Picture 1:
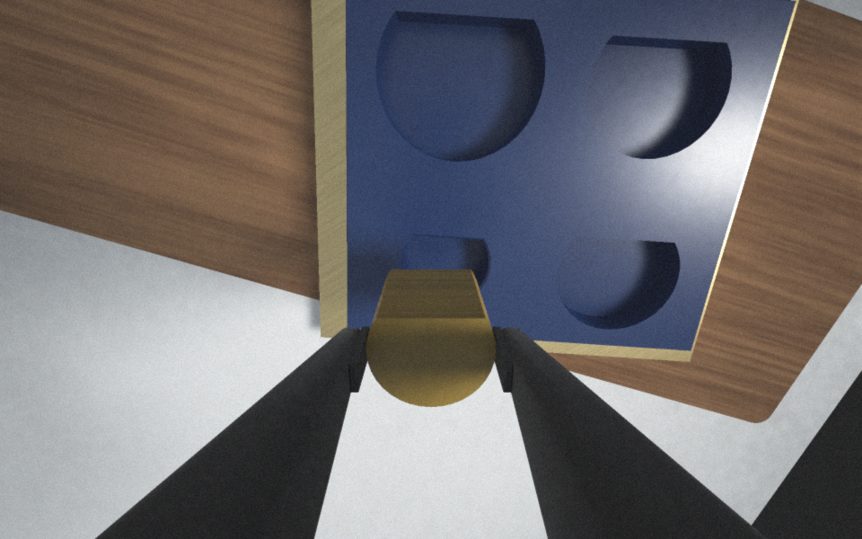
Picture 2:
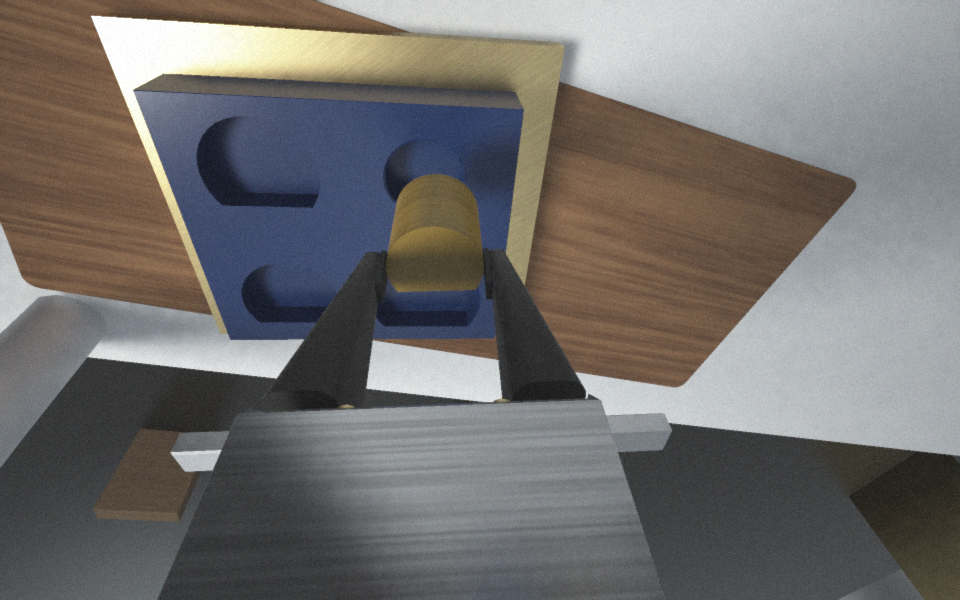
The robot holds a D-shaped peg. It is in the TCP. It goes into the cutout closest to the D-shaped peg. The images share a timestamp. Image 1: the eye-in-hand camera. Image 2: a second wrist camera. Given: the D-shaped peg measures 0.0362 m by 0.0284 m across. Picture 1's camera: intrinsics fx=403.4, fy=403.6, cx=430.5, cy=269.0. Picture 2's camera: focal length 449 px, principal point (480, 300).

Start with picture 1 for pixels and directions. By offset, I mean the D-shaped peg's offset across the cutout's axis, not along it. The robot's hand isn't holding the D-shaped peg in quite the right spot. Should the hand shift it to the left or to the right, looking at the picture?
It should shift it to the right.

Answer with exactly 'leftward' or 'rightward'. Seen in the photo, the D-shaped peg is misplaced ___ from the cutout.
leftward

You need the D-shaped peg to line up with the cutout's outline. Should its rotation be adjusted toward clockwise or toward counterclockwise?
It should be adjusted toward clockwise.

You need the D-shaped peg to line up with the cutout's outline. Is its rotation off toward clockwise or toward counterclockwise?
It's off toward counterclockwise.

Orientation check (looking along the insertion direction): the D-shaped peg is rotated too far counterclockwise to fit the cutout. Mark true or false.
True

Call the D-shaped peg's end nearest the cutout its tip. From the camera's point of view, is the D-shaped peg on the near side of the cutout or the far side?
The far side.

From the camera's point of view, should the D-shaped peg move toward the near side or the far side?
Toward the near side.

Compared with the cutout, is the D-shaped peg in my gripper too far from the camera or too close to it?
It's too far from the camera.
